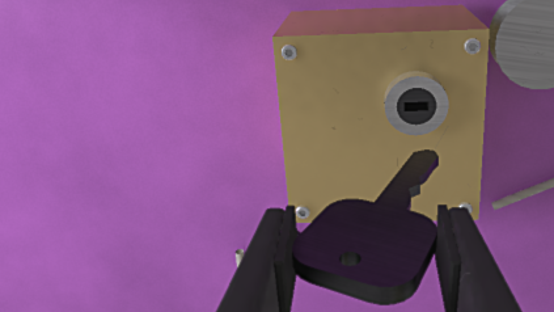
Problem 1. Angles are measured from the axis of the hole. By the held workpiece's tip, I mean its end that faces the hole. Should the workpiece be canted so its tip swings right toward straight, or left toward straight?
Left
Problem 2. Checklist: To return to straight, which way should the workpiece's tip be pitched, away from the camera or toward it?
The tip should be pitched 9° toward the camera.
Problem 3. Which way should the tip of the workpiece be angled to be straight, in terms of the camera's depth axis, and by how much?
Toward the camera, 9°
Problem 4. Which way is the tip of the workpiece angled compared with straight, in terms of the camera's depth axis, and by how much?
Away from the camera, 9°
